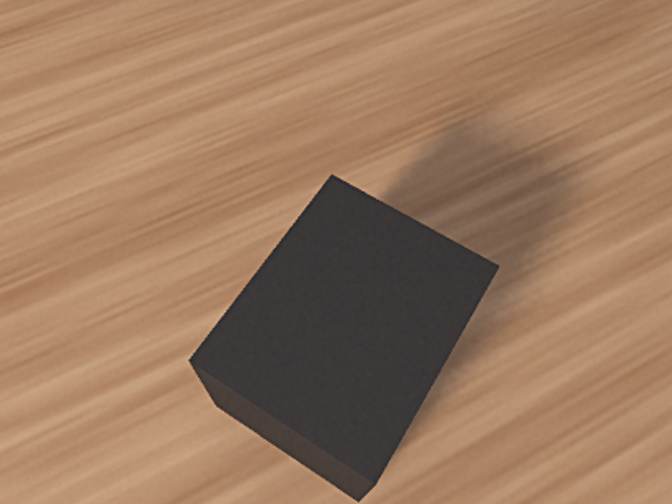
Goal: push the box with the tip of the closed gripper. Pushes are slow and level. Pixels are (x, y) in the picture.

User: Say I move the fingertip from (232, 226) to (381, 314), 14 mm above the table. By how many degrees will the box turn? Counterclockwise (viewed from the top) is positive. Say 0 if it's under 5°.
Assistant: -35
